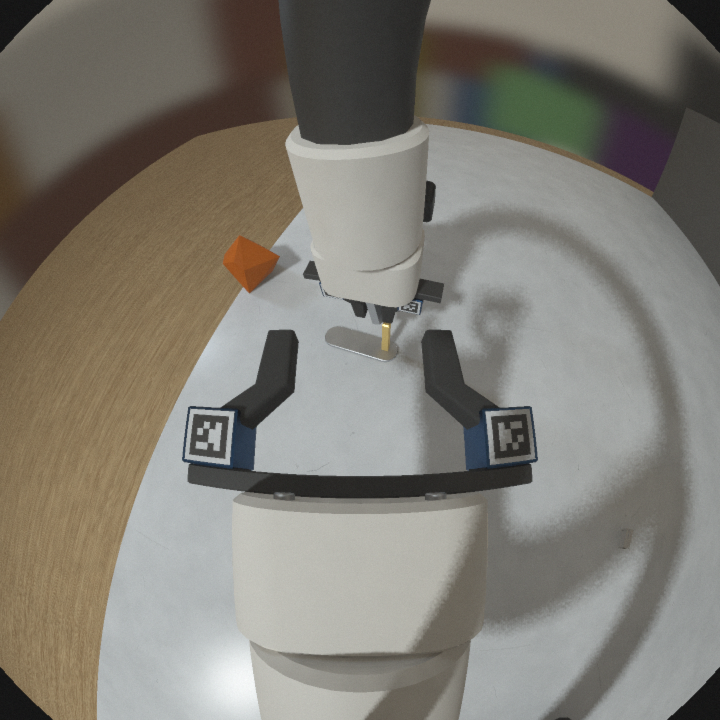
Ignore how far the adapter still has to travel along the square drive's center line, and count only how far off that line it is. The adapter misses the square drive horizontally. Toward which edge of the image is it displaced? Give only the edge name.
left

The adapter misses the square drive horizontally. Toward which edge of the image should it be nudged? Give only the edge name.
right

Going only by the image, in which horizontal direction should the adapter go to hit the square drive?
Rightward

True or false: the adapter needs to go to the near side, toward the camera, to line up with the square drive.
False

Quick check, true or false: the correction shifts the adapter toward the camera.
False

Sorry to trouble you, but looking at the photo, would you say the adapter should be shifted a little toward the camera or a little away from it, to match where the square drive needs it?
away

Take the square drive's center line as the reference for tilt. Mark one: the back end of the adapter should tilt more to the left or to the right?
right

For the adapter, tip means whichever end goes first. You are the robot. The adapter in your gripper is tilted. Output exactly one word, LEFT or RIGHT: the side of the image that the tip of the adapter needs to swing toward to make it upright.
LEFT
